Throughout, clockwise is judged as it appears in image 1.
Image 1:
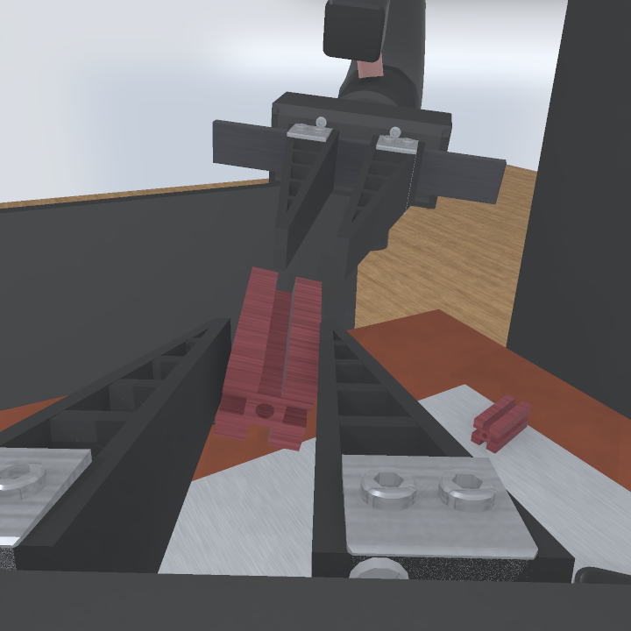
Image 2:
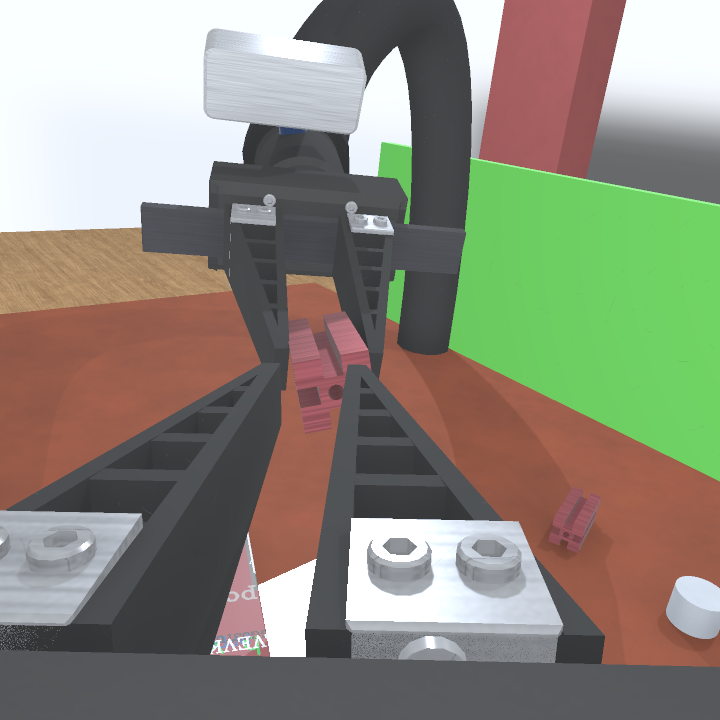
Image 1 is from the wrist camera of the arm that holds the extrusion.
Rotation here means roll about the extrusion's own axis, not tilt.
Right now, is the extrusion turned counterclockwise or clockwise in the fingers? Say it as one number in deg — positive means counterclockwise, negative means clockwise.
-13
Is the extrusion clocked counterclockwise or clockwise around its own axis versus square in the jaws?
clockwise
